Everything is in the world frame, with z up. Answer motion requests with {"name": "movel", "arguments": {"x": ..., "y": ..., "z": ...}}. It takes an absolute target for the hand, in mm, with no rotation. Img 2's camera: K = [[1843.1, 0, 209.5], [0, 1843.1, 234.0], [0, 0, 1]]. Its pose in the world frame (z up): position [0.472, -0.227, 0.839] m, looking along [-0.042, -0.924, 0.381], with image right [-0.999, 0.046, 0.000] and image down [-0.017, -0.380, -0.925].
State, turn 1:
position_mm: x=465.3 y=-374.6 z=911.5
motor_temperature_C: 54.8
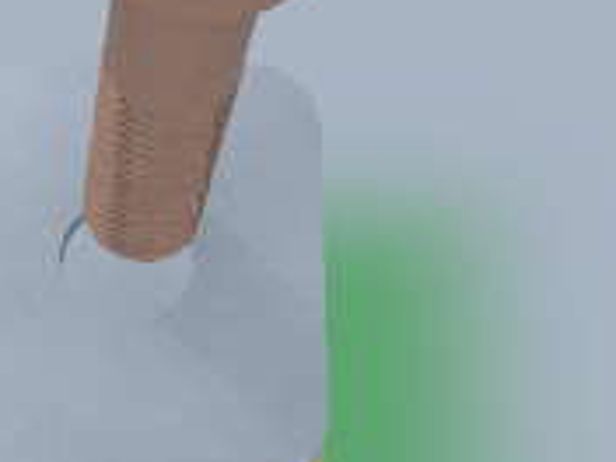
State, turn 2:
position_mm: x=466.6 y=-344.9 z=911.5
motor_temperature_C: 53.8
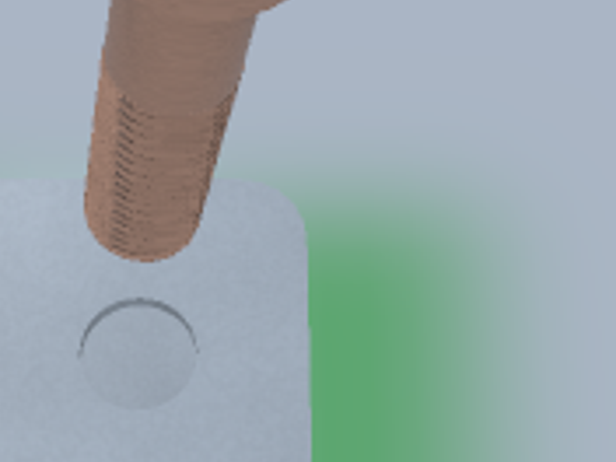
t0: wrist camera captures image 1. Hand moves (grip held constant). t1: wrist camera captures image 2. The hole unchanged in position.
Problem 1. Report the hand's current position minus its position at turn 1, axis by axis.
x=1.3 y=29.7 z=0.0
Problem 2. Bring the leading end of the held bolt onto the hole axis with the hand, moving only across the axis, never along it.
{"name": "movel", "arguments": {"x": 468.1, "y": -345.0, "z": 907.6}}
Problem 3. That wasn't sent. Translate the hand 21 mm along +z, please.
{"name": "movel", "arguments": {"x": 466.6, "y": -344.9, "z": 932.5}}
